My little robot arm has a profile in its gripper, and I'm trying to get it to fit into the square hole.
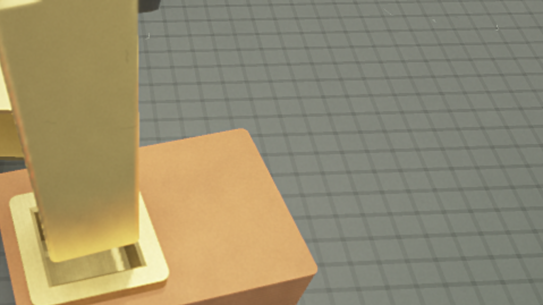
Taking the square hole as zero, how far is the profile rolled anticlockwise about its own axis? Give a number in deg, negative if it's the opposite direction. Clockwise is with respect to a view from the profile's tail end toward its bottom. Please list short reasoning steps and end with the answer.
Across its bottom, its midline runs from (42, 226) to (128, 205)
Matched to the square hole, that would run from (42, 226) to (128, 205)
So it's rolled about 0°
=> 0
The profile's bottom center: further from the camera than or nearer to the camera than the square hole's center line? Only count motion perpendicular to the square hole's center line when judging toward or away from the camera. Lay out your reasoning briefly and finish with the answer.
Bottom at (85, 215), square hole at (86, 236)
Gap along the axis ≈ 9.6 mm
Pushed straight in, it lands at (86, 232)
Its miss has a component of 3.8 px further from the camera
Scale that way ≈ 2.36 px/mm
Offset = 3.8 / 2.36 = 1.6 mm
=> Further
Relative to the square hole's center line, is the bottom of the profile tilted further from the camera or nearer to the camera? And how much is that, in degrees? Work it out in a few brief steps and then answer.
Bottom at (85, 215)
50 mm back along its center line: (69, 104)
If it were straight, that would be at (82, 101)
The difference has a component of 1.9 px nearer to the camera
At about 2.73 px/mm, that's 1.9 / 2.73 = 0.7 mm
Its tail end leans asin(0.7 / 50) = 1° that way, so its bottom points further from the camera
=> 1° further
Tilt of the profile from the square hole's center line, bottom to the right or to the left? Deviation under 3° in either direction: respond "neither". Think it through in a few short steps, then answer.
Bottom at (85, 215)
50 mm back along its center line: (69, 104)
If it were straight, that would be at (82, 101)
The difference has a component of 12.4 px to the left
At about 3.82 px/mm, that's 12.4 / 3.82 = 3.2 mm
Its tail end leans asin(3.2 / 50) = 4° that way, so its bottom points to the right
=> Right
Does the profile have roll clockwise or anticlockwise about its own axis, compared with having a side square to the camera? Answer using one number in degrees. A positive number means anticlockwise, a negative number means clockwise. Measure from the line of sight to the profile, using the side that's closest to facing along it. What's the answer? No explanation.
7
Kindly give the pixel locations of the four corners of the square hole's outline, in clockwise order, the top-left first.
(33, 209), (118, 193), (142, 263), (51, 283)
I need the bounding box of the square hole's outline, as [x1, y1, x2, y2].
[33, 193, 142, 283]
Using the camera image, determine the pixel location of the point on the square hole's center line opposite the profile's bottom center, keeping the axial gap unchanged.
(86, 219)
